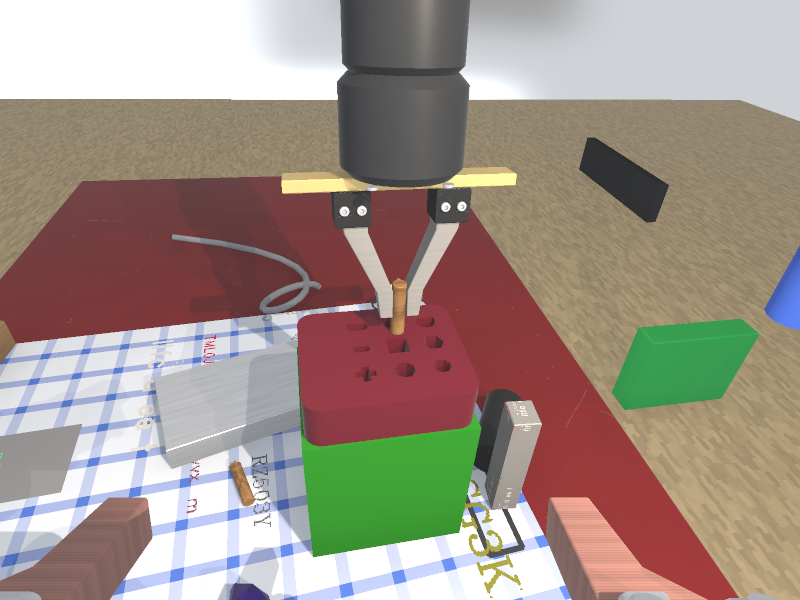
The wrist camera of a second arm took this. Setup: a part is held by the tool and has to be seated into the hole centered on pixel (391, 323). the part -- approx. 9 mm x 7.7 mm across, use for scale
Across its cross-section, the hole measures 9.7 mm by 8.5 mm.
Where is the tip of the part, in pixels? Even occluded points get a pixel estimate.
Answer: [397, 330]

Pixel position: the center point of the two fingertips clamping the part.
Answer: [398, 312]

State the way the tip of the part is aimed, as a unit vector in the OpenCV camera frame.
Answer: [-0.04, 0.82, 0.57]

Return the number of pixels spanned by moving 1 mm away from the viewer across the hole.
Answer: 1.1

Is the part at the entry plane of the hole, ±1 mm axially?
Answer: Yes

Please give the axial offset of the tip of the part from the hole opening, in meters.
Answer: 0.0002 m

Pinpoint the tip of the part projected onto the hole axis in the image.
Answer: [391, 323]

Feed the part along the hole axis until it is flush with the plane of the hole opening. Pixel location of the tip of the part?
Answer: [397, 330]

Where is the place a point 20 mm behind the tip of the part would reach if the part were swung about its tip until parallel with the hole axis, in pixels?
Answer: [398, 301]

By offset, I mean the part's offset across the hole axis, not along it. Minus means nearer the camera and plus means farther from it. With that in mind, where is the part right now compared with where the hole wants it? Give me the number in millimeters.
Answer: -6.0 mm

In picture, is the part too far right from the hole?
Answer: Yes

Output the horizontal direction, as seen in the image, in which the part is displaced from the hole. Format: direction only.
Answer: right

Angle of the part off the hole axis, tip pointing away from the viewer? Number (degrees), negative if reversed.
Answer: 0
